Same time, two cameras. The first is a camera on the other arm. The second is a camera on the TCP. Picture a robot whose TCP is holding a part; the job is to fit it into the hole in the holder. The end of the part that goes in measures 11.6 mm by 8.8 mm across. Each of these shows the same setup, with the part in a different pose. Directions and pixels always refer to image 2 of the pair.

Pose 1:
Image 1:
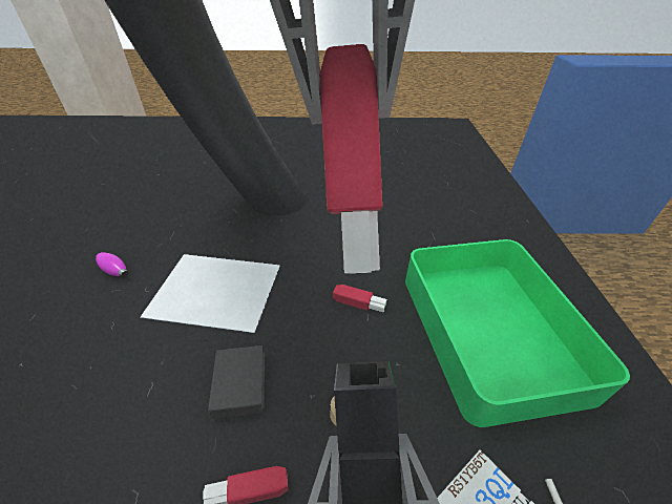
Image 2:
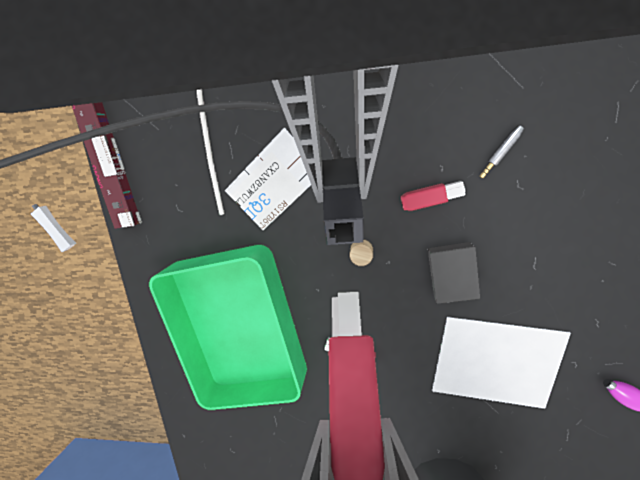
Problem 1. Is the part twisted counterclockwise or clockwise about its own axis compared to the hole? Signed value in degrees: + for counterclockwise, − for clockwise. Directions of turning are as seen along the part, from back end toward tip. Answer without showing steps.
0
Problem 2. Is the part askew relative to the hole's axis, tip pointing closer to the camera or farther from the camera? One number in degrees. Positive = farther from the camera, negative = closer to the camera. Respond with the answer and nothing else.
-1
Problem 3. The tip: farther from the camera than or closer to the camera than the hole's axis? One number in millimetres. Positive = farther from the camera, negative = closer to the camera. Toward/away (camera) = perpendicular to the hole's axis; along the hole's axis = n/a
+3
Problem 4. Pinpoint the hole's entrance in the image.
x=344, y=232
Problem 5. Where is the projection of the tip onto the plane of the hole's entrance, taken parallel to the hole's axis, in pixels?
x=343, y=238
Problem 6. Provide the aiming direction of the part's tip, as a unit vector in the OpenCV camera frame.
[0.00, -0.82, 0.57]

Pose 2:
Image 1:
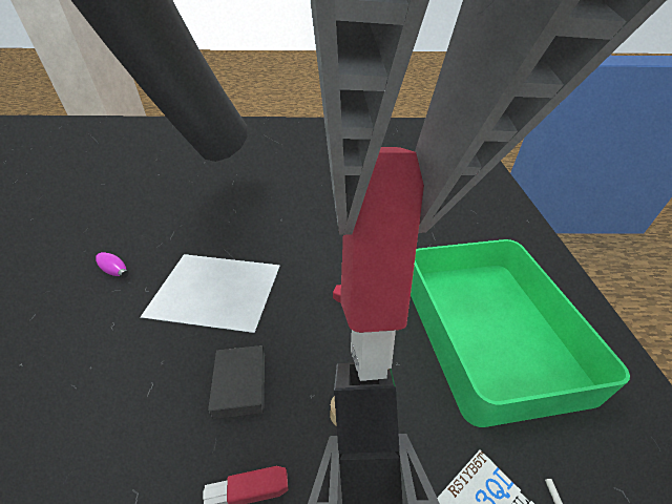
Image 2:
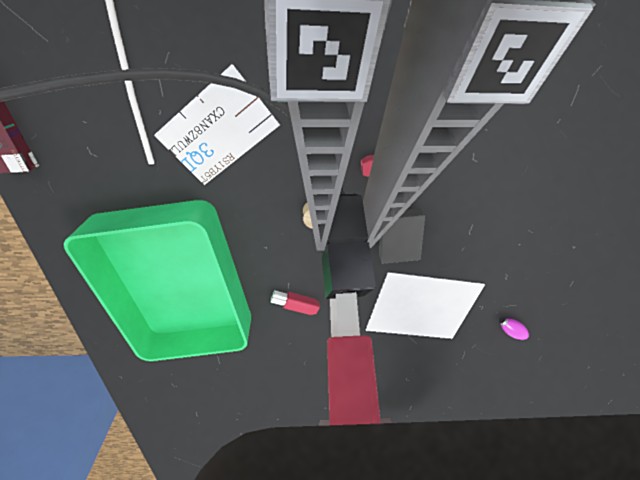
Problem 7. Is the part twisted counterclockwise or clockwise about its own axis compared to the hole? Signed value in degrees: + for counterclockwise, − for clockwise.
+12
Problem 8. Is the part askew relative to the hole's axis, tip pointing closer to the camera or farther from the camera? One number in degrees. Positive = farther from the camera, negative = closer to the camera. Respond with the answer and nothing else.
+18
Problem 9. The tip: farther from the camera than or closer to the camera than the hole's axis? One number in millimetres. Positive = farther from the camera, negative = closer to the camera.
+1
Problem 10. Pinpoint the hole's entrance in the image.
x=349, y=294
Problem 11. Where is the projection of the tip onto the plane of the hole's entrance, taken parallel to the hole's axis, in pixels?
x=345, y=294
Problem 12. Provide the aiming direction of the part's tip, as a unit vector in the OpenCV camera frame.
[-0.01, -0.81, 0.59]

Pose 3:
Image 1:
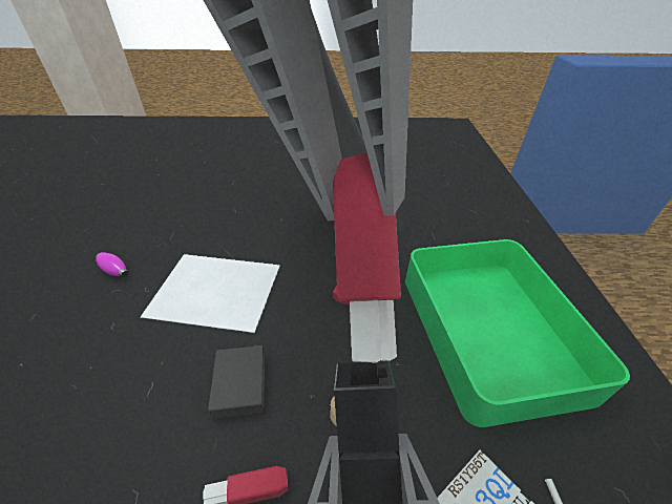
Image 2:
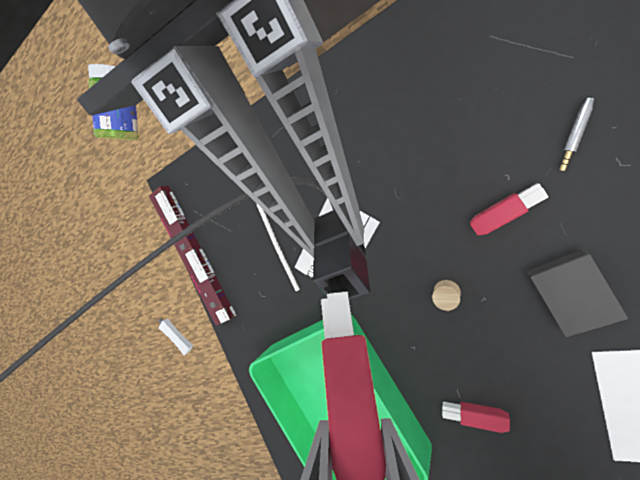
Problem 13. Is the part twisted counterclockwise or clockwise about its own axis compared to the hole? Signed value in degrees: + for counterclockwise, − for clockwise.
-24
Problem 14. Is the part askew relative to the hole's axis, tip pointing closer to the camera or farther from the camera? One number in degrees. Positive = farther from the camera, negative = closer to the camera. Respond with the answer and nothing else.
-12
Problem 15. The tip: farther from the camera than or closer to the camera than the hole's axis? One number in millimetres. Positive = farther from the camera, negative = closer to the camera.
+3
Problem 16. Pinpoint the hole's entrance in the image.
x=342, y=287
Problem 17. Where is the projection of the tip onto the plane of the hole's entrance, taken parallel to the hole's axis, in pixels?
x=337, y=292
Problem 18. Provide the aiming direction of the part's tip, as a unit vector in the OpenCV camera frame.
[-0.08, -0.82, 0.57]

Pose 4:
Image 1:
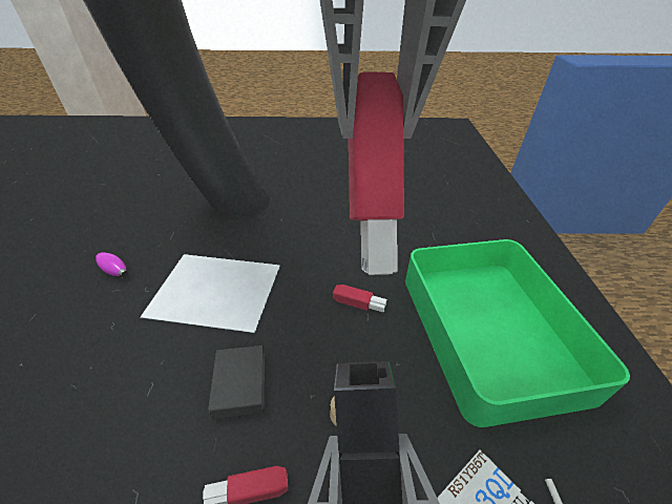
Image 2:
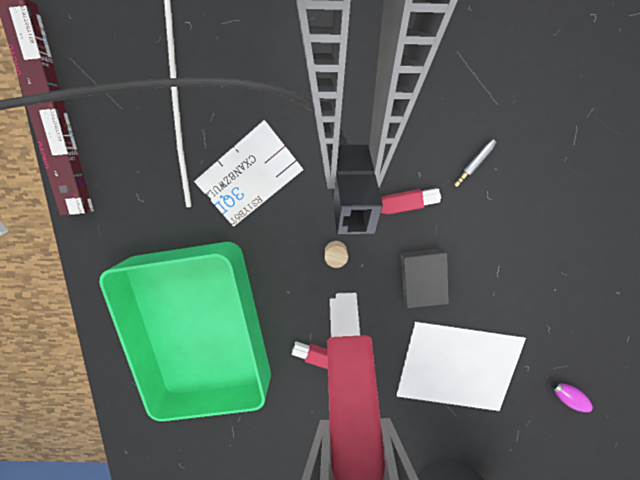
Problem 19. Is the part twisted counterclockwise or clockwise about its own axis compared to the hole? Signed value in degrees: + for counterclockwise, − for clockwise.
+8
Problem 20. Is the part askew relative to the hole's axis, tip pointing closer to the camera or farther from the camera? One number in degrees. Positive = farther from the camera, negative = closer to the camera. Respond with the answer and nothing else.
-1
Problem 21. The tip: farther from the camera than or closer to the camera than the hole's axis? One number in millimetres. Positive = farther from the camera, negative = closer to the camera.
+13
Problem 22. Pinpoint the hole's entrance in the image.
x=359, y=221
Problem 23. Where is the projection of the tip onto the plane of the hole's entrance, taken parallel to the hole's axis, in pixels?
x=339, y=245
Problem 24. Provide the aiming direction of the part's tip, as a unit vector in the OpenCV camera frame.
[-0.01, -0.81, 0.59]

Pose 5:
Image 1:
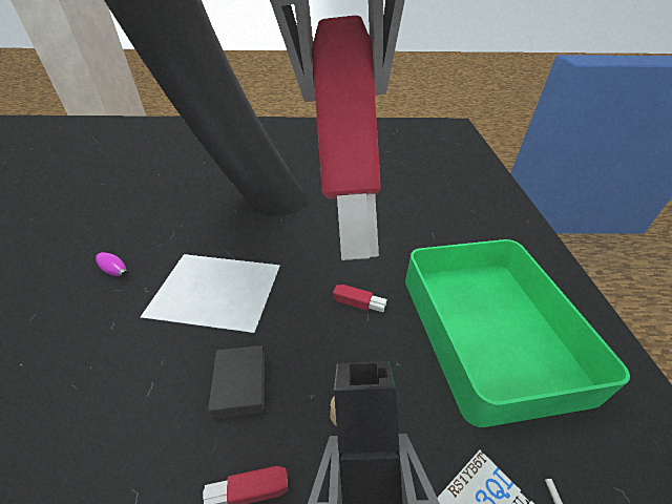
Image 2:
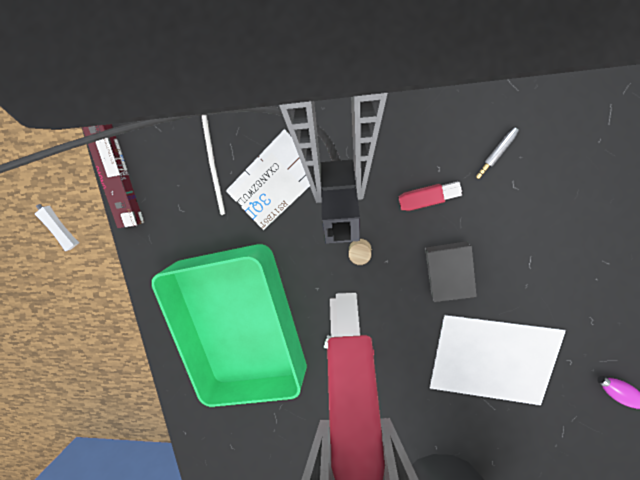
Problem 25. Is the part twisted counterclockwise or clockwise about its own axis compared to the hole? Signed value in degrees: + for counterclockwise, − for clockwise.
0
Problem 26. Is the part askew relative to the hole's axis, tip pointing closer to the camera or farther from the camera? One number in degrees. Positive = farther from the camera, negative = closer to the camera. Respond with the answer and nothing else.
0
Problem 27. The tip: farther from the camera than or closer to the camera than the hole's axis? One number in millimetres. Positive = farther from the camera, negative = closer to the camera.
0
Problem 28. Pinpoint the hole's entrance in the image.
x=341, y=231
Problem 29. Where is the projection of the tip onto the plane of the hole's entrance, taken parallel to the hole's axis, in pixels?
x=341, y=231
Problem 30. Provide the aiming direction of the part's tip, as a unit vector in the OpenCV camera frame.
[-0.01, -0.81, 0.59]
